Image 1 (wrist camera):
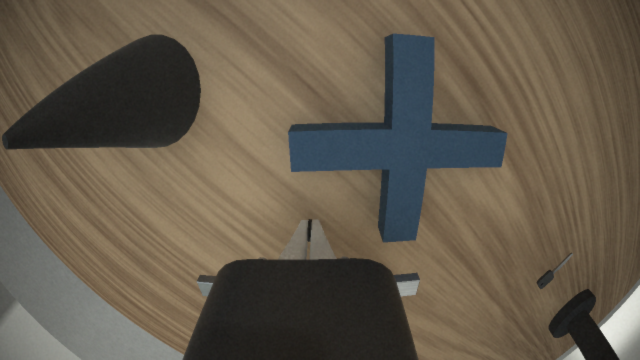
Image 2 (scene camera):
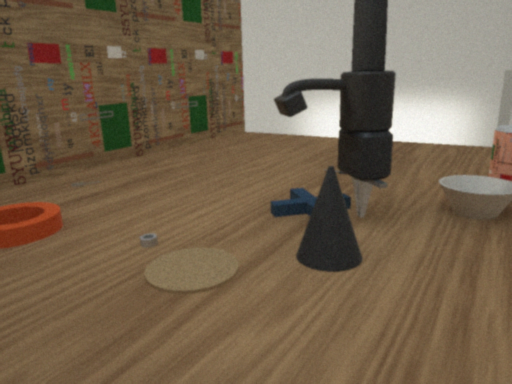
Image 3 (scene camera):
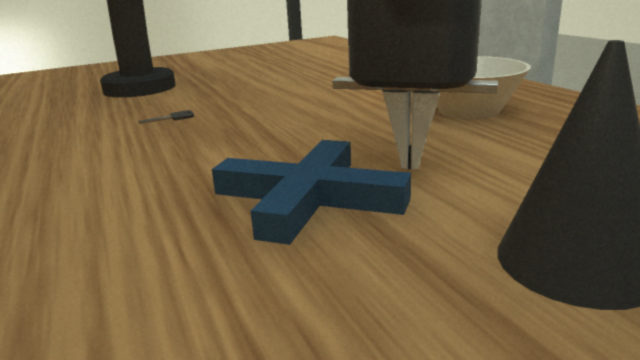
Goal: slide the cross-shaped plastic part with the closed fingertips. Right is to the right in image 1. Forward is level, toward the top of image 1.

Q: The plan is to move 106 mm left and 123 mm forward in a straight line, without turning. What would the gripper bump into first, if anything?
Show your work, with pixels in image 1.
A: Path of the gripper's tip: (310, 222) to (135, 40)
Height above the table: 4 mm to 4 mm
After 82 mm, the body of the gripper hits the plastic cone at (83, 135).
Answer: The plastic cone
